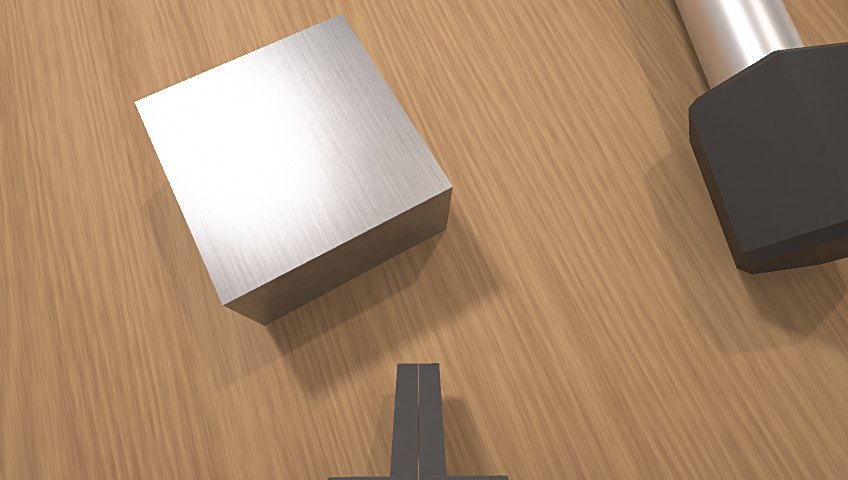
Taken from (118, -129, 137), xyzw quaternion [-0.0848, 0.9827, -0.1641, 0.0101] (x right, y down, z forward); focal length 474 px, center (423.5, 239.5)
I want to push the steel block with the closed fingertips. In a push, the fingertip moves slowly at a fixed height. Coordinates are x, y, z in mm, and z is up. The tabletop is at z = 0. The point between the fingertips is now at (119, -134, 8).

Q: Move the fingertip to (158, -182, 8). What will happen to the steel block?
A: It slides along with almost no turn.

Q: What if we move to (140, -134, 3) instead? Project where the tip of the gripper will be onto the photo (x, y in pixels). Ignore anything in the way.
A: (343, 371)

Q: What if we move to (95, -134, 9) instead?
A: (510, 401)
